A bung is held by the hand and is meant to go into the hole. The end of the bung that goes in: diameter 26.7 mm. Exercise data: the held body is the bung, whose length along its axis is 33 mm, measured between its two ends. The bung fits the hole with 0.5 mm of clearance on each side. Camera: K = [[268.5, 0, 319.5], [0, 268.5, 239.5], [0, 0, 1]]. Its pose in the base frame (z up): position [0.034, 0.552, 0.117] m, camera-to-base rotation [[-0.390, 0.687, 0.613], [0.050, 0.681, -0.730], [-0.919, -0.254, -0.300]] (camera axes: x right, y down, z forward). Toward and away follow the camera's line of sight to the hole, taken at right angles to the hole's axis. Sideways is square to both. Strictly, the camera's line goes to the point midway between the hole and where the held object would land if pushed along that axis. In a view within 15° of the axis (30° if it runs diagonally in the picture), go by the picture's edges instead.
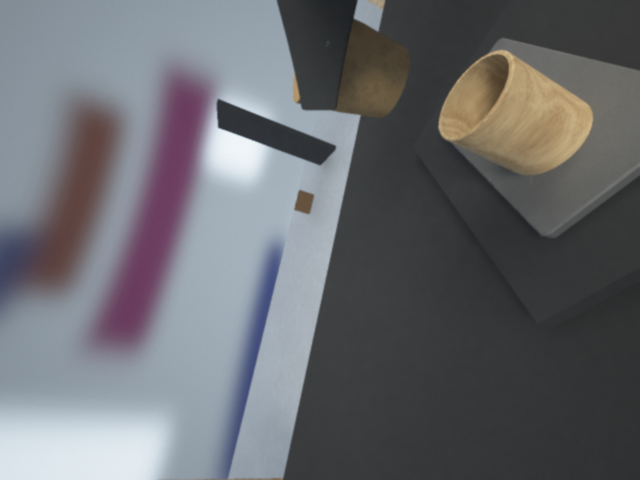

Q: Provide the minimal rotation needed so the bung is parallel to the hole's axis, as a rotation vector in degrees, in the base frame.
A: [7, -6, 0]
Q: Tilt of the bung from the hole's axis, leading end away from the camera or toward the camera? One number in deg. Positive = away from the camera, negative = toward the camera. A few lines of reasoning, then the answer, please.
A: Leading end at (389, 84)
10 mm back along its center line: (365, 76)
If it were straight, that would be at (365, 72)
The difference has a component of 0.9 px toward the camera
At about 0.74 px/mm, that's 0.9 / 0.74 = 1.2 mm
Its back end leans asin(1.2 / 10) = 7° that way, so its leading end points away from the camera
So: 7
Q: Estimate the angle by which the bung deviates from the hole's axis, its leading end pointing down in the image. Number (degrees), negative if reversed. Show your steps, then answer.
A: Leading end at (389, 84)
10 mm back along its center line: (365, 76)
If it were straight, that would be at (365, 72)
The difference has a component of 3.7 px down in the image
At about 3.34 px/mm, that's 3.7 / 3.34 = 1.1 mm
Its back end leans asin(1.1 / 10) = 6° that way, so its leading end points up in the image
So: -6
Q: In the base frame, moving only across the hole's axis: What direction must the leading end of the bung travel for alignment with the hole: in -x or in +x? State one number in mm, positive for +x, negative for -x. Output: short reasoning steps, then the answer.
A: Move down in the image ≈ -7.7 mm, along [1.00, 0.07, 0.00]
Move away from the camera ≈ -8.4 mm, along [0.07, -1.00, 0.00]
x: -7.7 × 1.0 + -8.4 × 0.07 = -8.3 mm
So: -8.3
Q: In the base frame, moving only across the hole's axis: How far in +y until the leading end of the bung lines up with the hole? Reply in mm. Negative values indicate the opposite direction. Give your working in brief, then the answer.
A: Move down in the image ≈ -7.7 mm, along [1.00, 0.07, 0.00]
Move away from the camera ≈ -8.4 mm, along [0.07, -1.00, 0.00]
y: -7.7 × 0.07 + -8.4 × -1.0 = 7.9 mm
So: 7.9
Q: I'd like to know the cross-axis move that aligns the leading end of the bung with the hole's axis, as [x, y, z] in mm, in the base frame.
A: [-8.2, 7.9, 0.0]
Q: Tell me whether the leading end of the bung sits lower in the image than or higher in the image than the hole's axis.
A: lower
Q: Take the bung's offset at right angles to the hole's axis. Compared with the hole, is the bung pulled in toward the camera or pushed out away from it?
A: Pushed out
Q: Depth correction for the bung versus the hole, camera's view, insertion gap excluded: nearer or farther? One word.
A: nearer
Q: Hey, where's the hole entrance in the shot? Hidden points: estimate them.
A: (470, 97)
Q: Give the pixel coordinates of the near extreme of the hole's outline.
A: (492, 107)
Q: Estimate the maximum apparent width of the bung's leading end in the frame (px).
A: 74
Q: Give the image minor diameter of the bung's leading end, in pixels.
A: 27
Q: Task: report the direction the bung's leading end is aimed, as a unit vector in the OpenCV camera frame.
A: [0.94, 0.10, 0.32]
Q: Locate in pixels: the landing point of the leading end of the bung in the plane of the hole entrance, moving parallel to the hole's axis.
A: (446, 112)
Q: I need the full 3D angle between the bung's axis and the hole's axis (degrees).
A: 9
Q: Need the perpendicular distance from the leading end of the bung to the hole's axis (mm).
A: 11.4
